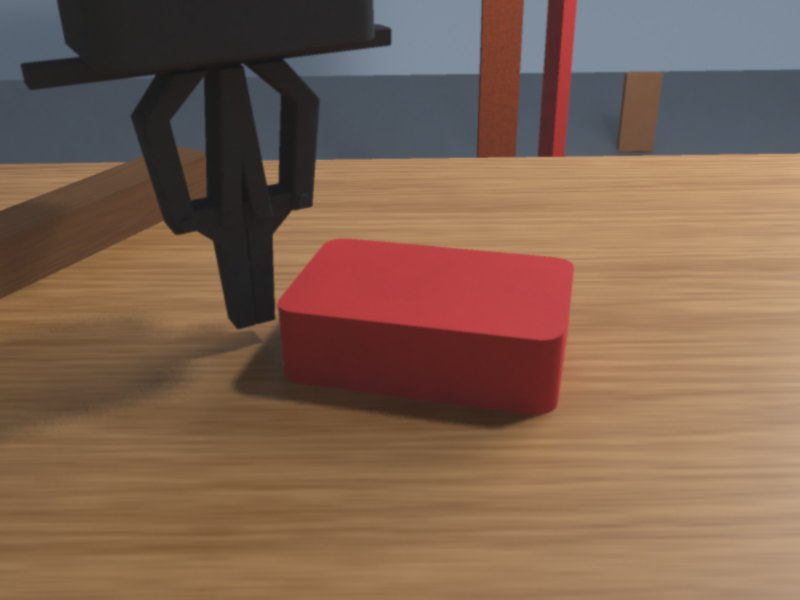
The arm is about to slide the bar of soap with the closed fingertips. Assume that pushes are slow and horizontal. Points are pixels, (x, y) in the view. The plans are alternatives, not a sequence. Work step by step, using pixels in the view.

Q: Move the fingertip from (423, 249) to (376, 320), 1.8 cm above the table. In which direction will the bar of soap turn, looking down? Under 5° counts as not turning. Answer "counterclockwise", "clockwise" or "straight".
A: Center of mass: (431, 317)
Looking along the push, its line passes 1.5 cm right of the center of mass.
Pushing on the right turns it counterclockwise.
Answer: counterclockwise

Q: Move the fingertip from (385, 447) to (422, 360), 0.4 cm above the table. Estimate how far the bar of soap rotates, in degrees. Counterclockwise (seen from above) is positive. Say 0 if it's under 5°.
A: Center of mass: (431, 317)
The line of the push goes through the center of mass.
That leaves almost no lever to turn it.
Answer: 0

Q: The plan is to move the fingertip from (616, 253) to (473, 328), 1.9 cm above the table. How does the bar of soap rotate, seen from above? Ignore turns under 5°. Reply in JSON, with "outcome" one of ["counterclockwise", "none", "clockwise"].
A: Center of mass: (431, 317)
Looking along the push, its line passes 2.2 cm left of the center of mass.
Pushing on the left turns it clockwise.
Answer: {"outcome": "clockwise"}

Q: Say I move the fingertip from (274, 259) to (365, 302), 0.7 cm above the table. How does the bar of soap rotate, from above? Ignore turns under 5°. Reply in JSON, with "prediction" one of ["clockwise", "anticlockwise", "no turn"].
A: Center of mass: (431, 317)
The line of the push goes through the center of mass.
That leaves almost no lever to turn it.
Answer: {"prediction": "no turn"}

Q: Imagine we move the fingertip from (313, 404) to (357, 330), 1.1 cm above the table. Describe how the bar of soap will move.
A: Center of mass: (431, 317)
Looking along the push, its line passes 2.4 cm left of the center of mass.
Pushing on the left turns it clockwise.
Answer: It slides, and turns clockwise by about 25° (seen from above).

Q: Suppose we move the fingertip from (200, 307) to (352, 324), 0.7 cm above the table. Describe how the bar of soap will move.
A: Center of mass: (431, 317)
Looking along the push, its line passes 0.1 cm left of the center of mass.
That leaves almost no lever to turn it.
Answer: It slides along with almost no turn.
